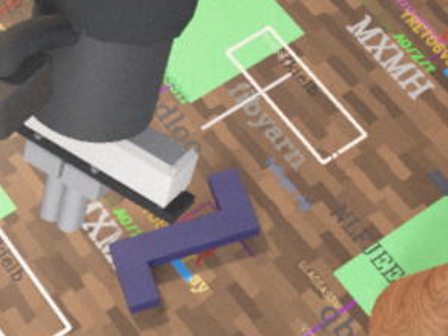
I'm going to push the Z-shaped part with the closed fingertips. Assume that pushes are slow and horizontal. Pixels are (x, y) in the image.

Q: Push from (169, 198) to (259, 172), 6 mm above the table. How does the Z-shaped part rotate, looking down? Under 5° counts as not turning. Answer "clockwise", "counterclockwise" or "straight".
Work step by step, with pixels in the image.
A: In the image, it goes mostly right.
The center of mass is at (184, 239).
The push's line passes above the center of mass.
Pushing right, above the center of mass, turns it clockwise.
Answer: clockwise
